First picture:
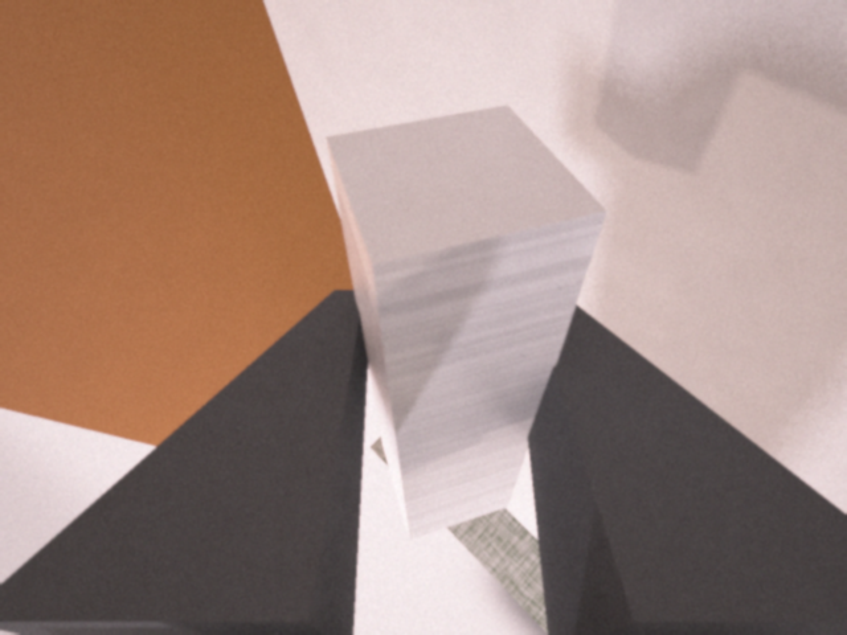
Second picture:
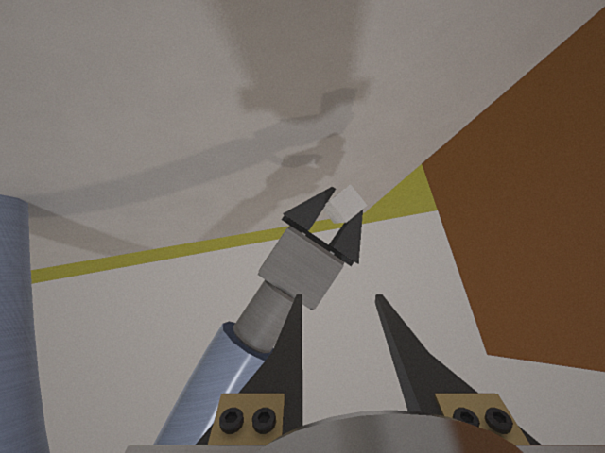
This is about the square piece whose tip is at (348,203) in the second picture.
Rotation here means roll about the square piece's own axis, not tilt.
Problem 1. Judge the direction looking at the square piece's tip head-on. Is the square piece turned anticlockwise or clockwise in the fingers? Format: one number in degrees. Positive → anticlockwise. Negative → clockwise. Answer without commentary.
-17

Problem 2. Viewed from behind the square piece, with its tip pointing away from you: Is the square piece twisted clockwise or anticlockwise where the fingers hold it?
Anticlockwise
